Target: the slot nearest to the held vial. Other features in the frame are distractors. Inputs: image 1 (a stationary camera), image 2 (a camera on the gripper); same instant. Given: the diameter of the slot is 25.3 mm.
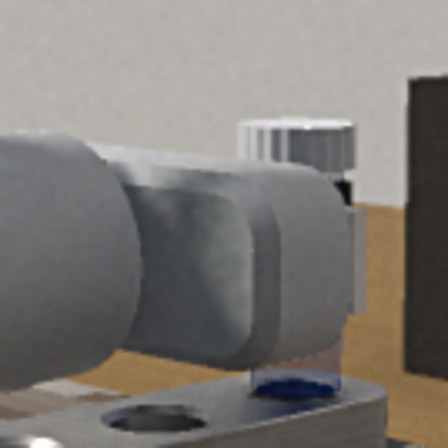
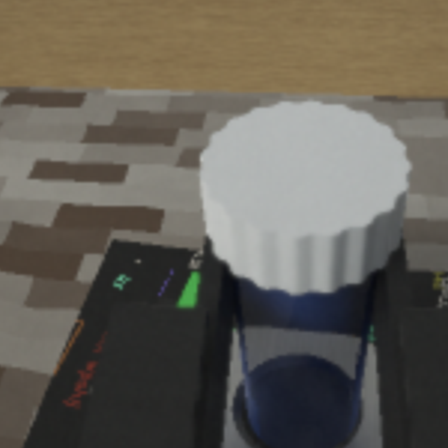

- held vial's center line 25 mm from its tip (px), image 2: (303, 347)
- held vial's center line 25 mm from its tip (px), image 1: (296, 299)
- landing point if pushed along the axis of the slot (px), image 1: (295, 390)
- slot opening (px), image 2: (297, 406)
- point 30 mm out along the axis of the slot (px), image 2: (297, 330)
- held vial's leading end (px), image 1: (295, 389)
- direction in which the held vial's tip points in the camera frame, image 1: [-0.01, 0.99, 0.17]

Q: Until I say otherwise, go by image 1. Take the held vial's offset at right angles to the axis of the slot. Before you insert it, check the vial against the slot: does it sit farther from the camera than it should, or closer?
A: Closer

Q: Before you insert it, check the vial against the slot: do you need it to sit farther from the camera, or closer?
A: Farther
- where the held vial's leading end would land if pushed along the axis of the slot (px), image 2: (303, 409)
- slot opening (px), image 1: (294, 389)

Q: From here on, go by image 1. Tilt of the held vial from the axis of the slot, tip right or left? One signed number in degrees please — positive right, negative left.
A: 0
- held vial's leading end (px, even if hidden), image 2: (303, 408)
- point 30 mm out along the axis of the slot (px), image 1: (294, 280)

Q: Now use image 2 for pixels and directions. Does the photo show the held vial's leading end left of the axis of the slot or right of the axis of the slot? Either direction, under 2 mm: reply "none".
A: none
